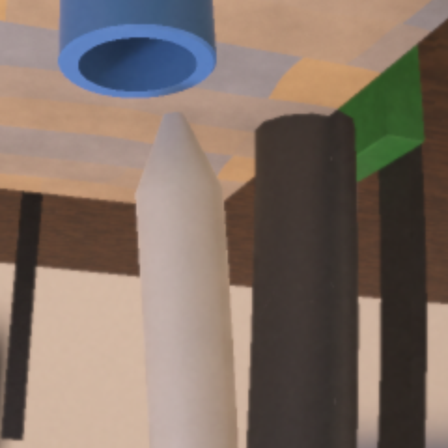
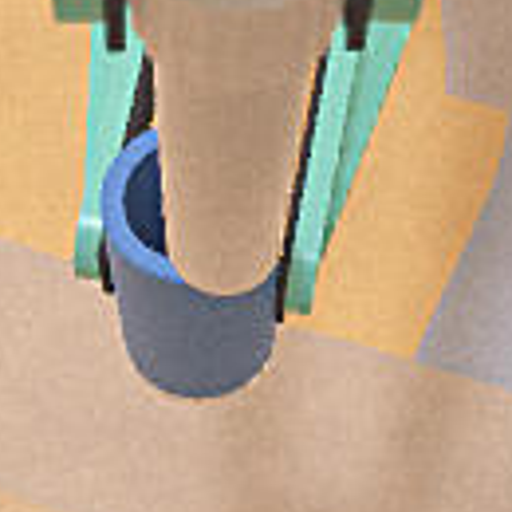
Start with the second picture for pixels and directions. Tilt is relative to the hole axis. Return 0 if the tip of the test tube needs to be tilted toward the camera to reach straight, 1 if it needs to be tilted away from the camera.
0

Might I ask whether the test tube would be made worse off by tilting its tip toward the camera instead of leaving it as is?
No

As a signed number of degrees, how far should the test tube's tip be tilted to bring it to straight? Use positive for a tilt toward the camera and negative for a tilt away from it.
+9°

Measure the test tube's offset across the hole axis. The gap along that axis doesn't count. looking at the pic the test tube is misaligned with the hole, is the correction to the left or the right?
to the left

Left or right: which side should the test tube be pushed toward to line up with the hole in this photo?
left

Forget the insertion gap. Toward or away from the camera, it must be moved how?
Away from the camera

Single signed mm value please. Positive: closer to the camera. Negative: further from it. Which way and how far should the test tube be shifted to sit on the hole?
-10.1

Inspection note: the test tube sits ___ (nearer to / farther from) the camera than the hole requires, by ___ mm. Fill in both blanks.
Nearer to, 10.1 mm
